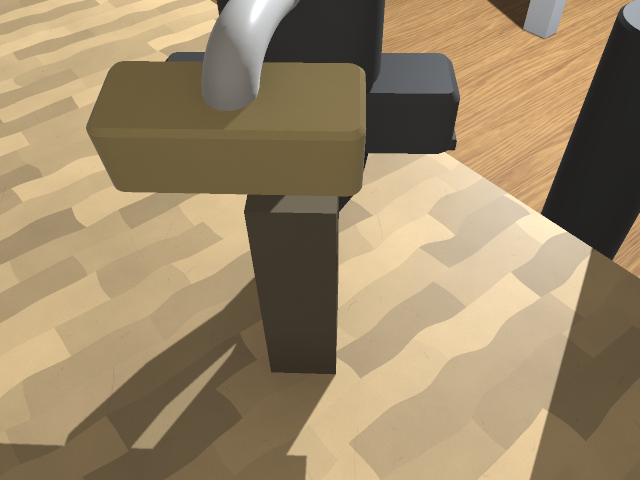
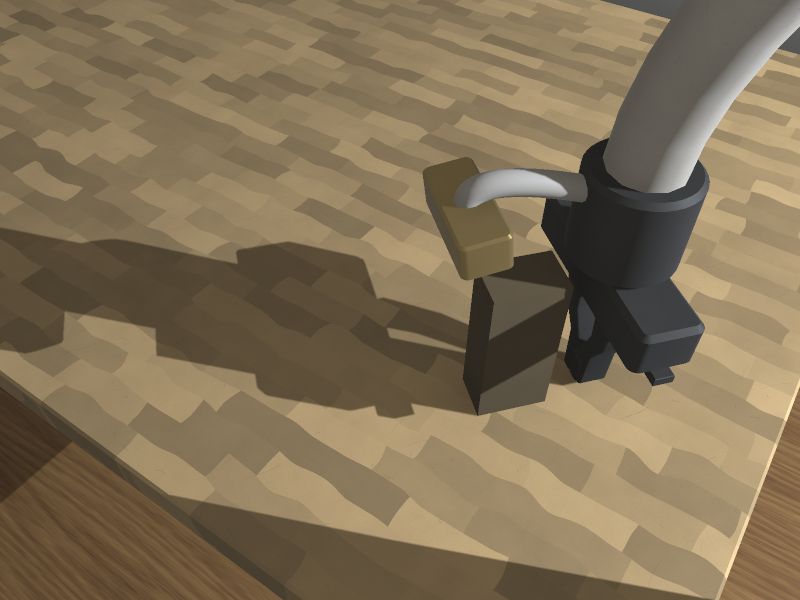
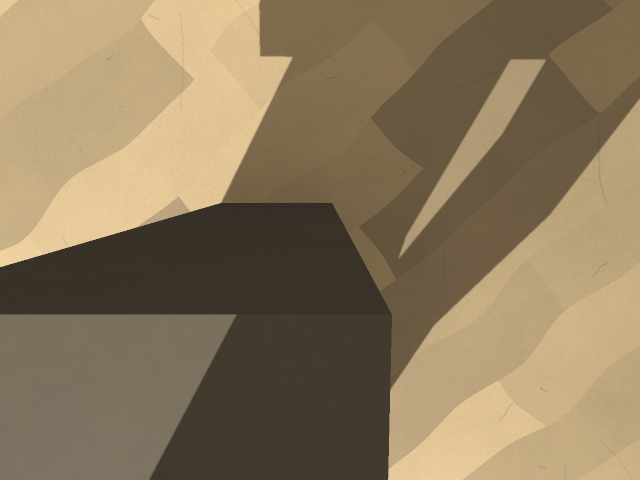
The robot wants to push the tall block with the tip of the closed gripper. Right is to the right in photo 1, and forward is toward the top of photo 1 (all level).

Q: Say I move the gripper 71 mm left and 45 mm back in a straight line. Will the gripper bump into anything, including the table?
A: Yes.
